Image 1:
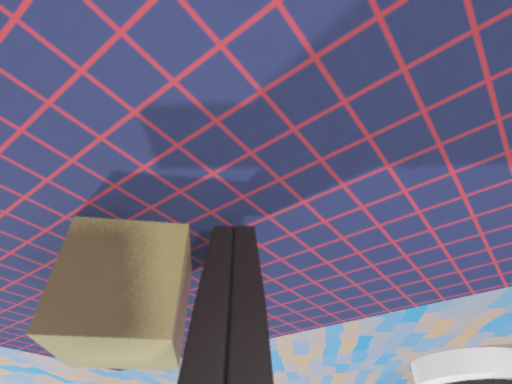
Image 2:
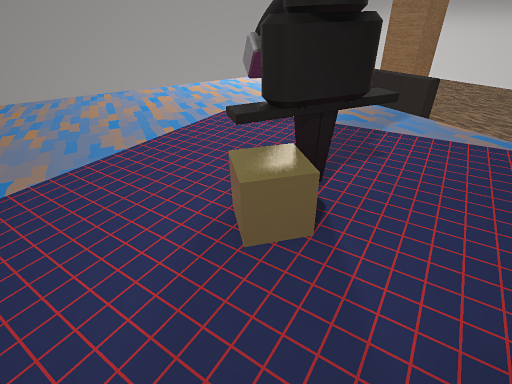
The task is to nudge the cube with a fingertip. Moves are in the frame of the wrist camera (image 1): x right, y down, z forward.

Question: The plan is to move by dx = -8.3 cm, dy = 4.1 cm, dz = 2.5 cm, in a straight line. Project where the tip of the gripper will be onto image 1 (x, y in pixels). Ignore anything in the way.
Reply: (48, 320)

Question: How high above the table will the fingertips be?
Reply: 2.4 cm

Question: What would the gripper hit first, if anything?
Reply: The cube

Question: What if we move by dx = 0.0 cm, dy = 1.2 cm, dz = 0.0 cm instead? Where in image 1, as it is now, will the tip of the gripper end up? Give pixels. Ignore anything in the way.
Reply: (234, 264)

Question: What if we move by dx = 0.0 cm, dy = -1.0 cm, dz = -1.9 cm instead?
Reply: (231, 206)
